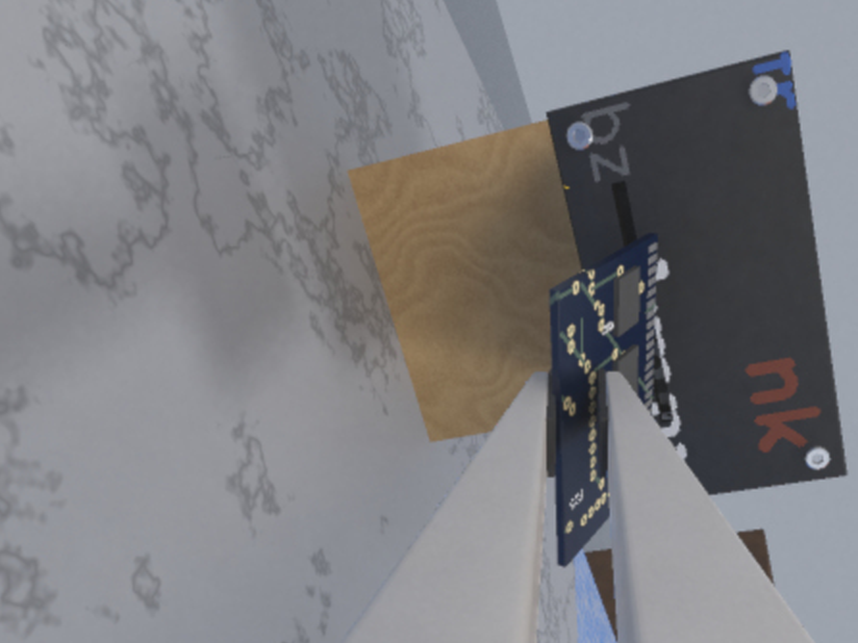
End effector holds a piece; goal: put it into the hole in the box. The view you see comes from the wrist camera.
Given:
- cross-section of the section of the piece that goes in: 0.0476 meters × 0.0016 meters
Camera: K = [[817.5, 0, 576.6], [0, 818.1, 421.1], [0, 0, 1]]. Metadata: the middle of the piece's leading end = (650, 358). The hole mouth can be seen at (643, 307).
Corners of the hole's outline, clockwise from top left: (610, 183), (625, 180), (674, 421), (660, 423)
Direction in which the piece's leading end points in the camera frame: [0.46, -0.40, 0.79]
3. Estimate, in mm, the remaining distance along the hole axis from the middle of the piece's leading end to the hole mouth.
Hard to tell from nearly end-on: about 0 to 14 mm. A side view would settle it.
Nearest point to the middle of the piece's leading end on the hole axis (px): (639, 319)
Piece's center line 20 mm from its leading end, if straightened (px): (642, 392)
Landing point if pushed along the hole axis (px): (653, 345)
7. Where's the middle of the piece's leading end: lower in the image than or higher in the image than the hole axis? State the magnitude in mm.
7 mm lower
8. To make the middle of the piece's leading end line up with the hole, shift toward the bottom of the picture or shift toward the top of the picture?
Up
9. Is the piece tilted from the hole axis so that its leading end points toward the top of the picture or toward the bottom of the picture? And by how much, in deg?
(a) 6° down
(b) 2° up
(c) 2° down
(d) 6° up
d
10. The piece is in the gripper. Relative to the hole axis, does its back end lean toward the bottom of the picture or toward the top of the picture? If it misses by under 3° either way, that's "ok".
Down
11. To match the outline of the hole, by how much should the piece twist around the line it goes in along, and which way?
Anticlockwise, 14°.
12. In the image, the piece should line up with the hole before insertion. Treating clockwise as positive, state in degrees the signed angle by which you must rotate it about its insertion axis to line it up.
-14°
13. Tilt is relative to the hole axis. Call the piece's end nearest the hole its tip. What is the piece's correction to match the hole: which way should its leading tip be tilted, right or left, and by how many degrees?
Left, 19 degrees
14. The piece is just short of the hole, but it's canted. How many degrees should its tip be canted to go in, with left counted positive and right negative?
+19°
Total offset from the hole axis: 8 mm
